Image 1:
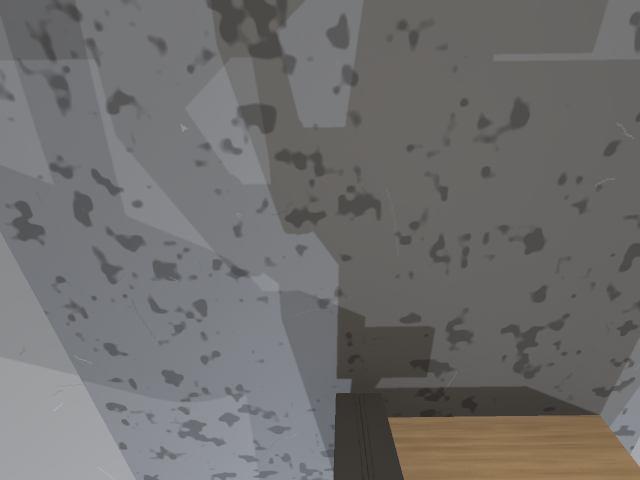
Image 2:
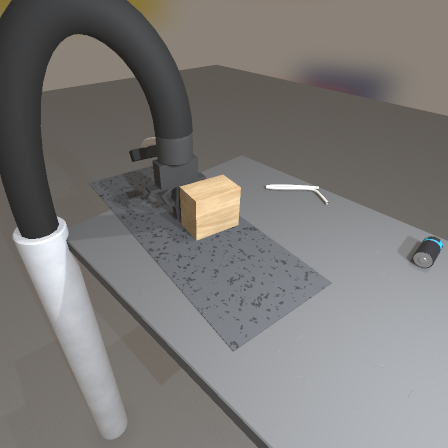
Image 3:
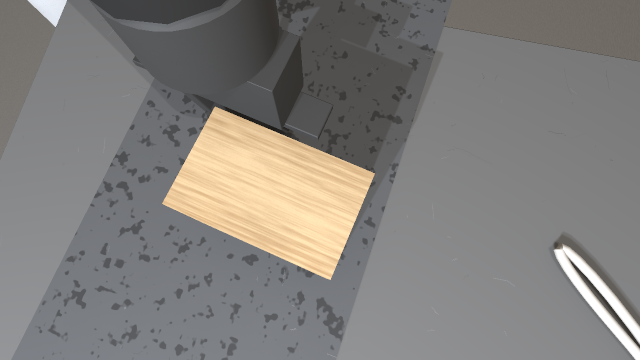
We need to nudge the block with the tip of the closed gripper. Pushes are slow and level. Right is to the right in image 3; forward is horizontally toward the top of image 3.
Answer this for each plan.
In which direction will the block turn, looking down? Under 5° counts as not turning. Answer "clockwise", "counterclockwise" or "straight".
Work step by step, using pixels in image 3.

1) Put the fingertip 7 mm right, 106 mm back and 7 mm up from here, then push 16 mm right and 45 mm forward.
Center of mass: (277, 203)
Path: (256, 274) to (281, 210)
The line of the push goes through the center of mass.
That leaves almost no lever to turn it.
Answer: straight
